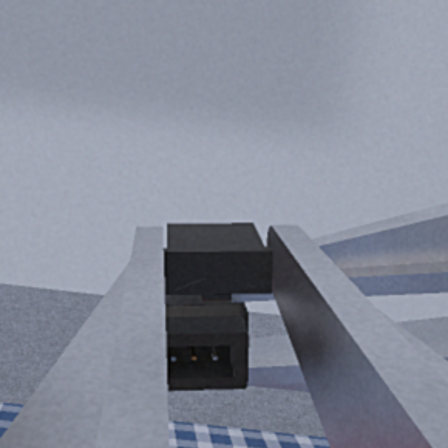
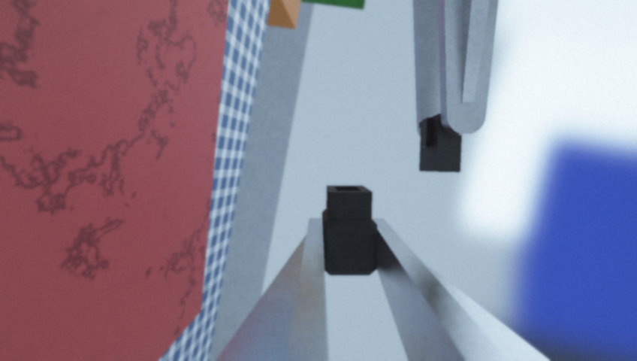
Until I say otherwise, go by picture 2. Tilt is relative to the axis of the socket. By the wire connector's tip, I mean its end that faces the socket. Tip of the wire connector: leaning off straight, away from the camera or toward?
Toward

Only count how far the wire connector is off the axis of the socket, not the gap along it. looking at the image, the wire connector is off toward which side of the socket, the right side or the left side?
the right side

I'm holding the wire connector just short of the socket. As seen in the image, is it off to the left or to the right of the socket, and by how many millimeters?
To the right, 27.3 mm

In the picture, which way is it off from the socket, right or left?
right
